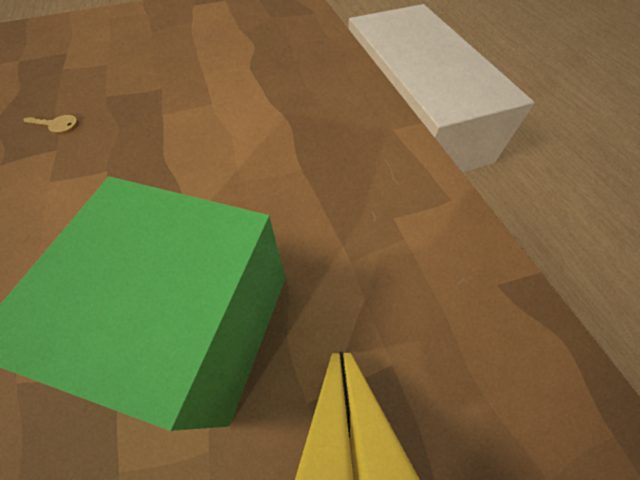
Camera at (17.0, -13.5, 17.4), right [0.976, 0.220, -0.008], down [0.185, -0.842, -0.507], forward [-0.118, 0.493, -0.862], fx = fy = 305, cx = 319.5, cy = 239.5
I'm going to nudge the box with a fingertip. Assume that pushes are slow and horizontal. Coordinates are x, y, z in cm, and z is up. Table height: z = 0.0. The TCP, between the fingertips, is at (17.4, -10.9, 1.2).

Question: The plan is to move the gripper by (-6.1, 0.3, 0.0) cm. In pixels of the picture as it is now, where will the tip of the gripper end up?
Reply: (228, 329)

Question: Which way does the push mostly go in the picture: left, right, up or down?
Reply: left

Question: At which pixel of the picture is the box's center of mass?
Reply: (170, 304)

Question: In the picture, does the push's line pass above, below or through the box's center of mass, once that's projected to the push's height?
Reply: Through it

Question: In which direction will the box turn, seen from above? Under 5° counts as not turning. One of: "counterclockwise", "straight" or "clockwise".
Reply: straight

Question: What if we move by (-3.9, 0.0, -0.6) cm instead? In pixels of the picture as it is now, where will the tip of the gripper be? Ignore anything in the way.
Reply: (267, 346)

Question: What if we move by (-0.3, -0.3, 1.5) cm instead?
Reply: (335, 363)
